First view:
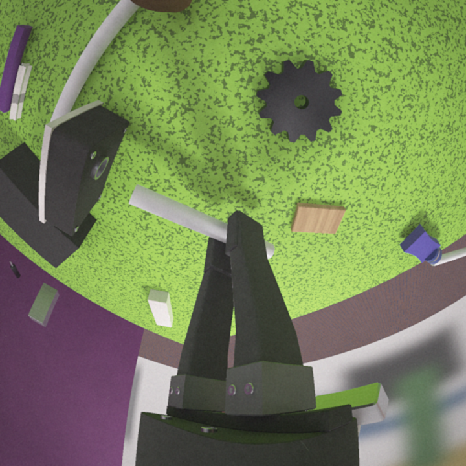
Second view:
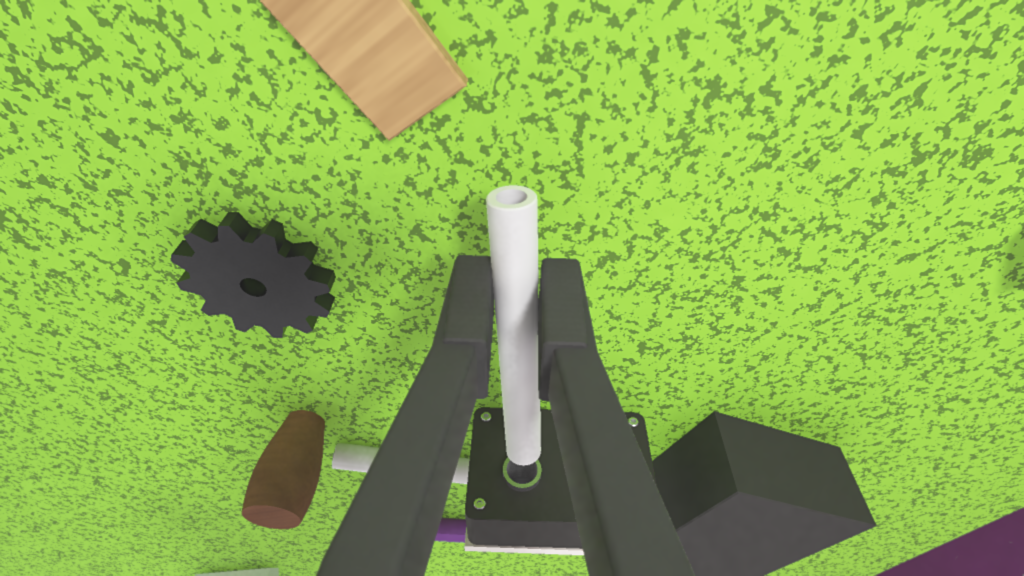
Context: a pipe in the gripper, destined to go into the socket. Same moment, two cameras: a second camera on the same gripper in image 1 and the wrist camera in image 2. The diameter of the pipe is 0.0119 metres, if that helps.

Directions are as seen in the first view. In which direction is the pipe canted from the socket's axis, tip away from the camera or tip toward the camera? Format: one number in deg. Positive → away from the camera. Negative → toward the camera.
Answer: -2
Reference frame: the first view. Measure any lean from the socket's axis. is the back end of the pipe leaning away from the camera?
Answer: yes
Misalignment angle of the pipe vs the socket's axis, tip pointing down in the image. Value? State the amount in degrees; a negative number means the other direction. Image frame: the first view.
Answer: 6
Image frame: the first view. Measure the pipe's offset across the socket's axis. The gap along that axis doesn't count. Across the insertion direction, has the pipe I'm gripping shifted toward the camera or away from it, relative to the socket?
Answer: It has shifted toward the camera.
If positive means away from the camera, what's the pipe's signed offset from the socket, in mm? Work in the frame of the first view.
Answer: -4.4 mm
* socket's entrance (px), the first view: (101, 168)
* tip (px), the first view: (132, 193)
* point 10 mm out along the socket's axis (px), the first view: (115, 176)
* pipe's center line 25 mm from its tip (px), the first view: (172, 210)
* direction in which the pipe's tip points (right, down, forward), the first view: [-0.83, -0.35, -0.44]
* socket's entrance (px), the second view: (522, 469)
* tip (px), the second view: (523, 450)
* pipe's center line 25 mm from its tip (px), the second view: (521, 403)
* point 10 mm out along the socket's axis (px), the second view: (522, 456)
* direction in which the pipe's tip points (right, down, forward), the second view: [0.04, 0.79, 0.62]
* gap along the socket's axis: 24.8 mm
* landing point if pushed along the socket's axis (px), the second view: (521, 483)
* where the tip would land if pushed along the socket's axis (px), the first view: (97, 172)
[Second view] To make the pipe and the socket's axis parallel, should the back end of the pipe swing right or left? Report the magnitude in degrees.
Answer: 4° right
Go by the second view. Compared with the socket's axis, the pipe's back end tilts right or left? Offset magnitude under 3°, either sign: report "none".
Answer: left
